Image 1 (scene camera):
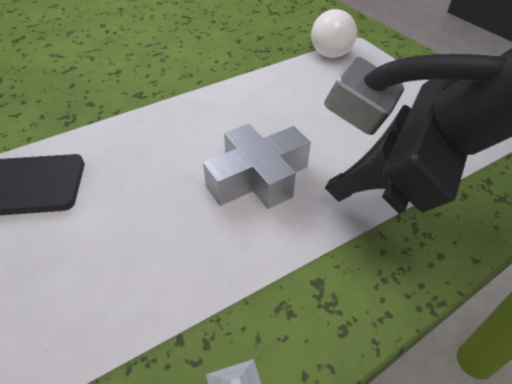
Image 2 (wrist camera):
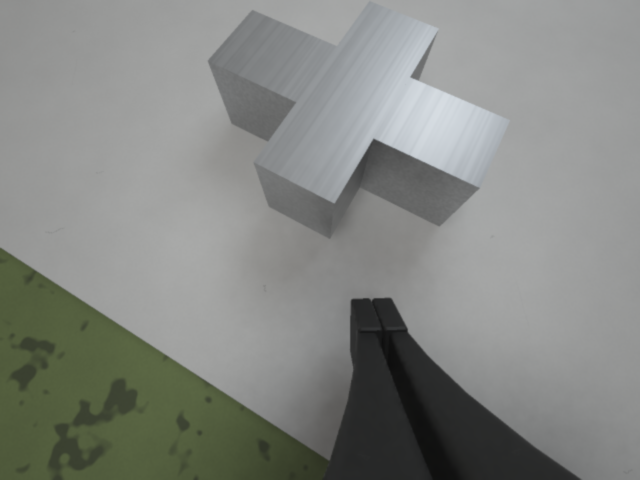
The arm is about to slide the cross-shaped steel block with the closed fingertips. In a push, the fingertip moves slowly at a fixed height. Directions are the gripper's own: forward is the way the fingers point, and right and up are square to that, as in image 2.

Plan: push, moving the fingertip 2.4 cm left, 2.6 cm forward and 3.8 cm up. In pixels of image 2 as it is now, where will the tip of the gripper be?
(292, 188)

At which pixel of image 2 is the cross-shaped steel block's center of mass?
(349, 122)

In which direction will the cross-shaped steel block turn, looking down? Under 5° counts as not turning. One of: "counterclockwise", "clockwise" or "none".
clockwise

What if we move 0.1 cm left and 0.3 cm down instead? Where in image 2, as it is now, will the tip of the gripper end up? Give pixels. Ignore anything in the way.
(367, 334)

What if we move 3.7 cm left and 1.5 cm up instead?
(243, 282)

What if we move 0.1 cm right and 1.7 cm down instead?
(370, 373)
